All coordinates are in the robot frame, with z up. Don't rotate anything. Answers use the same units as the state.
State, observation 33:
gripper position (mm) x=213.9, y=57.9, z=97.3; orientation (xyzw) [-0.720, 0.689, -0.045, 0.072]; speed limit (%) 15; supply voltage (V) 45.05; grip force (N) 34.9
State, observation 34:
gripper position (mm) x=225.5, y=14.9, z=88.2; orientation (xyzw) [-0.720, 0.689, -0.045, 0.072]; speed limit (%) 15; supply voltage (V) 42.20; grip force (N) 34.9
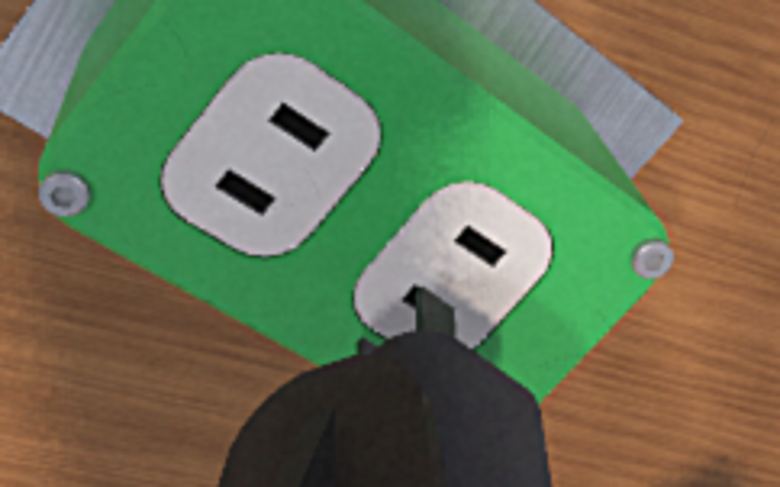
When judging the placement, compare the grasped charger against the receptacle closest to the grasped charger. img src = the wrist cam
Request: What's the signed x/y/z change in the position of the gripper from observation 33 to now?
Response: x=11.6, y=-43.0, z=-9.1
